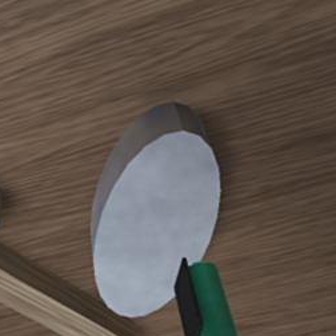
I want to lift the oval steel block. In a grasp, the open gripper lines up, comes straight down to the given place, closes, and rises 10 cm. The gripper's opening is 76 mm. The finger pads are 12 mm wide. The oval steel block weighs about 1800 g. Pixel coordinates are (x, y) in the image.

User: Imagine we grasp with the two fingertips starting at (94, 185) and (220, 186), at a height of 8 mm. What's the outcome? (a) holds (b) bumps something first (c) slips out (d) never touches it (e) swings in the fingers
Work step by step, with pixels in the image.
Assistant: Way in: clear.
The fingers overlap it by 17 mm from their tips.
Width at the pads: 67 mm
Once gripped, the pads press on it about 5° from head-on.
Weight: about 1800 g
Center of mass: (149, 222), 28 mm horizontally from the middle of where it's gripped
That's more twist than the pads can resist.
Answer: e
